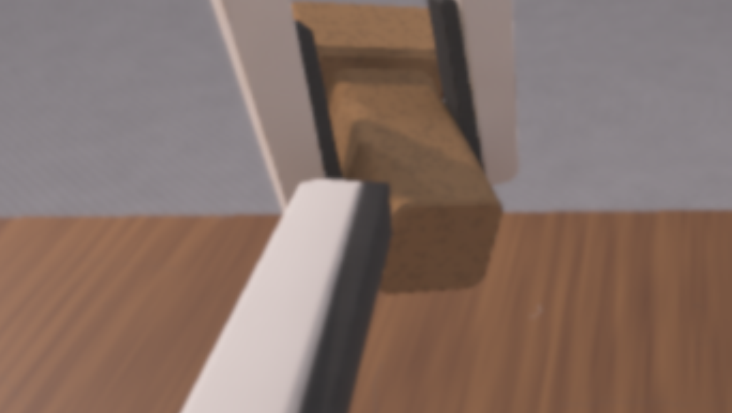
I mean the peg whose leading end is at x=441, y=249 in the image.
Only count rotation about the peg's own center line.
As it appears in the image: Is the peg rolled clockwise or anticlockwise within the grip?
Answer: Clockwise
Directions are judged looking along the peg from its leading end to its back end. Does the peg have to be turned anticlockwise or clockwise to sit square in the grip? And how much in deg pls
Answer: 15° anticlockwise
